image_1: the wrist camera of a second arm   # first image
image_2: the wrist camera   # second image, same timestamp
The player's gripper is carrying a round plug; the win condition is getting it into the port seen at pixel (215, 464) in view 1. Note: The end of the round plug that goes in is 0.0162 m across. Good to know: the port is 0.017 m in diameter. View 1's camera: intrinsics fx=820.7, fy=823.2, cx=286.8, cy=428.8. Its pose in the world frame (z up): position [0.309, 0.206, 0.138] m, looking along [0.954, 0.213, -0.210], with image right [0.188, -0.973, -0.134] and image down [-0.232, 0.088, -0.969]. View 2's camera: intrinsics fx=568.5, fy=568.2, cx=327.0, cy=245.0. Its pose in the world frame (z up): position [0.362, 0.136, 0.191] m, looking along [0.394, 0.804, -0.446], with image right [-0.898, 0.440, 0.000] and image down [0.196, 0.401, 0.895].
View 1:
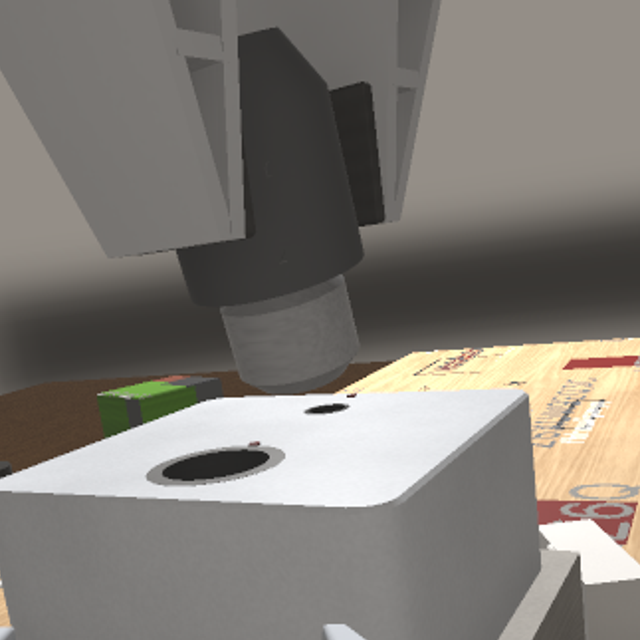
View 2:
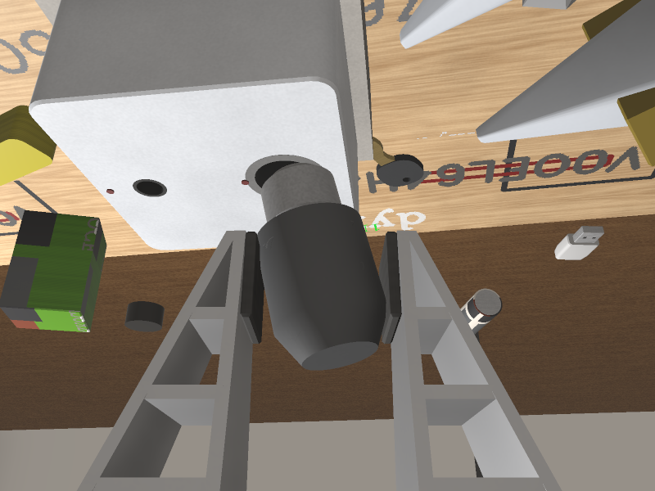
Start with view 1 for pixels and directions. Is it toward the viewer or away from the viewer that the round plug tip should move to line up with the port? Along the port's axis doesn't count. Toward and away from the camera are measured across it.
Away
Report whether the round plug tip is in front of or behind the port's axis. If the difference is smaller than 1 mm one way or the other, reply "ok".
In front
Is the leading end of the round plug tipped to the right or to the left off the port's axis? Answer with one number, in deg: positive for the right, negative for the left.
8
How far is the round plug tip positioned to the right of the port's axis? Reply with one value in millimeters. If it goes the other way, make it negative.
14.2
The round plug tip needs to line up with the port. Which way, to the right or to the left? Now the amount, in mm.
Left, 14.2 mm
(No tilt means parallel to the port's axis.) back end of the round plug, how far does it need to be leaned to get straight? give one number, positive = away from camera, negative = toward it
+11°
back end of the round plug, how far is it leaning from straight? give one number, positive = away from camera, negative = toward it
-11°
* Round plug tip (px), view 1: (303, 376)
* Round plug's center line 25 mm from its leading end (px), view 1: (253, 186)
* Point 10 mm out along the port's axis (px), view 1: (206, 401)
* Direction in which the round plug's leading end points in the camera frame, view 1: [0.25, 0.89, 0.39]
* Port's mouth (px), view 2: (286, 179)
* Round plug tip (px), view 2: (295, 178)
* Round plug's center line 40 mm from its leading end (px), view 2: (339, 352)
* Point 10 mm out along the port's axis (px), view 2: (285, 211)
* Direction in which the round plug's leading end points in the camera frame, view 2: [-0.23, -0.86, 0.45]
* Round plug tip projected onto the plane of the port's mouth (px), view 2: (297, 126)
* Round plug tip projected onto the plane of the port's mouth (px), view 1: (317, 480)
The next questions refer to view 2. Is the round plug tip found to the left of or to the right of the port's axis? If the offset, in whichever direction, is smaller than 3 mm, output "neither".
neither
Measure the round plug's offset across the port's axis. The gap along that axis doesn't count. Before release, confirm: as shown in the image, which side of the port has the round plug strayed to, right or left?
Right
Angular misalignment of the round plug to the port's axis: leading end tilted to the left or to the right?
Left
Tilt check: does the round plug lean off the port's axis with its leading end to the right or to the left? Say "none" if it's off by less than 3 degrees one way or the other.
Left
